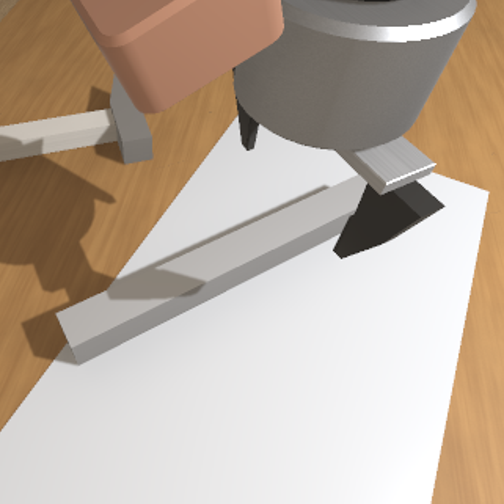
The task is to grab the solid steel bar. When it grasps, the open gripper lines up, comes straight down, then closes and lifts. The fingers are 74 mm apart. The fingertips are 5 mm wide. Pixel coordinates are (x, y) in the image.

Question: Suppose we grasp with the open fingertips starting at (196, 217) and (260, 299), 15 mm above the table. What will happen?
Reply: It's held firmly, and lifts cleanly.
